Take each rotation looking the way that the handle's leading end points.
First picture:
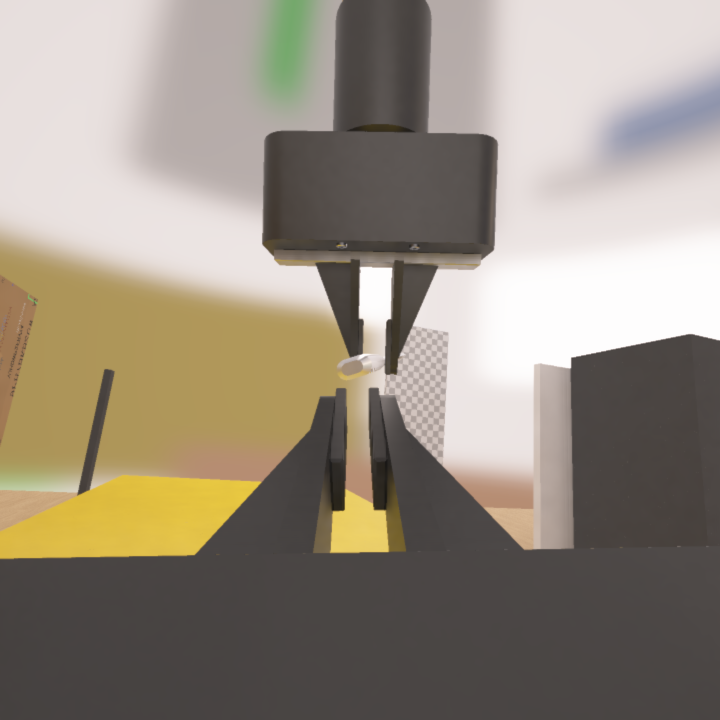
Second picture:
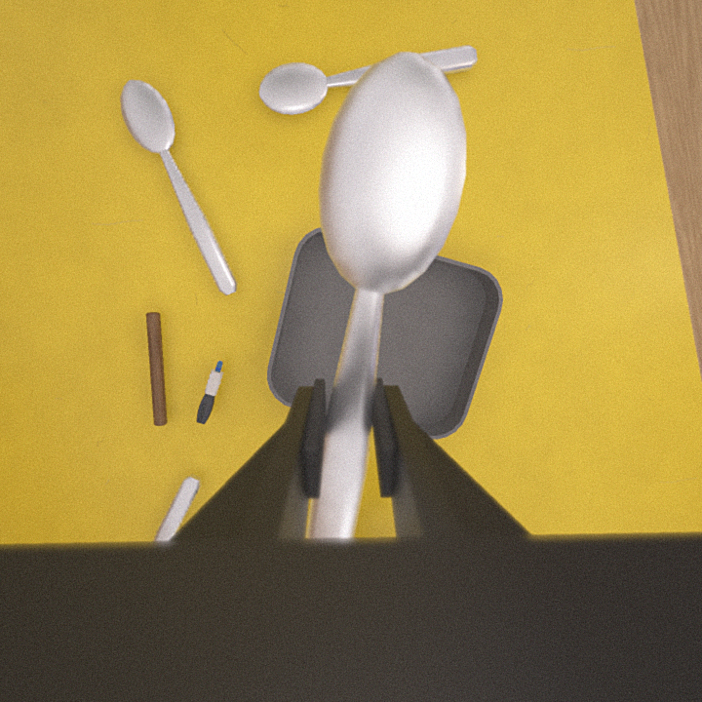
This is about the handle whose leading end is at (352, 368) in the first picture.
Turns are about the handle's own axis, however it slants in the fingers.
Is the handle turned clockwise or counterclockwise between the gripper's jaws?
Clockwise
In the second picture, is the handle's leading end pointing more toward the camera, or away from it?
Away
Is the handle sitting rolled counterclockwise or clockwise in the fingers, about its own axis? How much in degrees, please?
19° clockwise
